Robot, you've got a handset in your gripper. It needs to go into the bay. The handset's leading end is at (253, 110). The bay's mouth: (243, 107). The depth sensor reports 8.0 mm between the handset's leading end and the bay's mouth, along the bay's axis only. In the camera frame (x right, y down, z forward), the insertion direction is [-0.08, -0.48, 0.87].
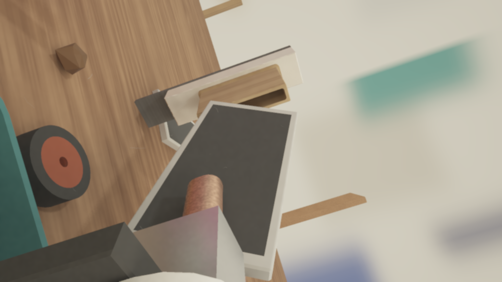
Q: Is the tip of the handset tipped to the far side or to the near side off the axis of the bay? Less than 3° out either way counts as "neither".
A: Near side
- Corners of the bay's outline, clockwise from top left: (200, 116), (283, 87), (287, 99), (205, 126)

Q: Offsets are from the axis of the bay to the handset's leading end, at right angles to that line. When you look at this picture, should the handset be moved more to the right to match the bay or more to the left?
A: left
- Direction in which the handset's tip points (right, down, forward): [0.20, -0.58, 0.79]
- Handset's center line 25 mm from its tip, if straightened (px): (256, 127)

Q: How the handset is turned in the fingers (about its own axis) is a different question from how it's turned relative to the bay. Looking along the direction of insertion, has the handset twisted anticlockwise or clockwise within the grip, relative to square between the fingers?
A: clockwise

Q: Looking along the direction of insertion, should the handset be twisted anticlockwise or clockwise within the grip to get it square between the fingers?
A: anticlockwise
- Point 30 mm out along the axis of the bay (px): (246, 127)
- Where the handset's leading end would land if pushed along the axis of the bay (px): (252, 105)

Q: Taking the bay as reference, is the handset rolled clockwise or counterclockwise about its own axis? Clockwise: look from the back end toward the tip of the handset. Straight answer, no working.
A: Clockwise

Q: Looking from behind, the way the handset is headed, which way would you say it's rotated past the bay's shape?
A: Clockwise.
